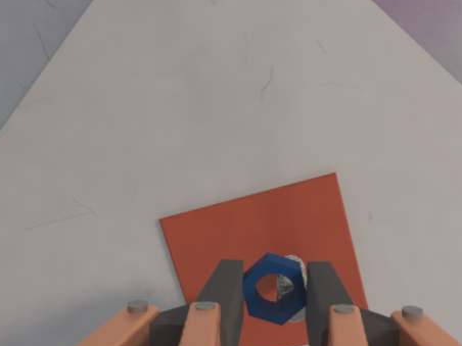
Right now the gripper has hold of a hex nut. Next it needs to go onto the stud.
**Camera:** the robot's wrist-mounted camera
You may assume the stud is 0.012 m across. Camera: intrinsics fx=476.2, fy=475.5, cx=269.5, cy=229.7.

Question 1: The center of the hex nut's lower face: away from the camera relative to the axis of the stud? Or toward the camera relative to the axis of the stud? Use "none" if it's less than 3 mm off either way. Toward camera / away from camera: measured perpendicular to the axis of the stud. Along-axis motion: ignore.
toward

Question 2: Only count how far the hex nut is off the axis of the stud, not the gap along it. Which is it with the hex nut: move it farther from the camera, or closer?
Move it farther from the camera, 8.5 mm.

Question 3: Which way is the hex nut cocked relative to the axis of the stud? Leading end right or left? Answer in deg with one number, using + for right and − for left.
0

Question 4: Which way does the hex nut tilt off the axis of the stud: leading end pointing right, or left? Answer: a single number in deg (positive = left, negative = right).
0

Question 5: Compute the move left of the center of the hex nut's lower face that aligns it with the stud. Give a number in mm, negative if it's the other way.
-6.2

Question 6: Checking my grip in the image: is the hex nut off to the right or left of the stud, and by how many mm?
Left, 6.2 mm

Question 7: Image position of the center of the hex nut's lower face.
(275, 283)

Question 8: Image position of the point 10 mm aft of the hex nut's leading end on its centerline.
(274, 293)

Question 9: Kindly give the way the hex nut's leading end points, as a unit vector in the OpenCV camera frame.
[0.02, -0.21, 0.98]

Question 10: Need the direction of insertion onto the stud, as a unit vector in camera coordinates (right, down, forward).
[0.02, -0.21, 0.98]

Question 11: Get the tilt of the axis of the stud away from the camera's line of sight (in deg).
21°

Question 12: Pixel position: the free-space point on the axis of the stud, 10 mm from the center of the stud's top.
(295, 317)

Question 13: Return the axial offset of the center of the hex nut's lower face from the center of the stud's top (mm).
0.2 mm

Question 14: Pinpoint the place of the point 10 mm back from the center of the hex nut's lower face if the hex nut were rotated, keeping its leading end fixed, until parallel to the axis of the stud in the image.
(274, 293)

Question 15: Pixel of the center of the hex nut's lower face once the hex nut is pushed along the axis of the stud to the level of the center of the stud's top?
(275, 282)

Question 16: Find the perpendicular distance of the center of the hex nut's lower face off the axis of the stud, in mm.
10.5 mm
